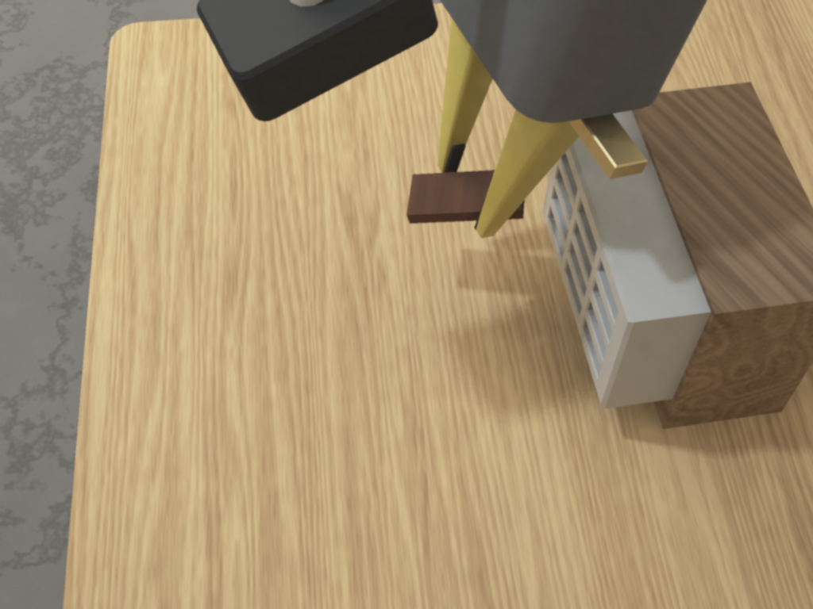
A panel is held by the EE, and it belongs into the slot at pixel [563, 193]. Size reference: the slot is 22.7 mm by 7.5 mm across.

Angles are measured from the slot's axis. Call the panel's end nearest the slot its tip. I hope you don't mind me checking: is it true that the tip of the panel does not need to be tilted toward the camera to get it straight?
Yes

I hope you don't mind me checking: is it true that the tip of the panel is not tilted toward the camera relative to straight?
No

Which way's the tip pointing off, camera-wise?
Toward the camera.

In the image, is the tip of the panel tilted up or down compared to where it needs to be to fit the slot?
down

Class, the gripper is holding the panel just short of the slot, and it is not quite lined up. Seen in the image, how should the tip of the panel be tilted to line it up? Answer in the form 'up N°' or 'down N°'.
up 4°

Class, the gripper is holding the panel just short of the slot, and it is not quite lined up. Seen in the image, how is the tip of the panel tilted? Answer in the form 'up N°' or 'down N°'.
down 4°

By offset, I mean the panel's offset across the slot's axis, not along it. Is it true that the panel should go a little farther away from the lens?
No

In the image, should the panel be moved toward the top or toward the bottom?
Bottom
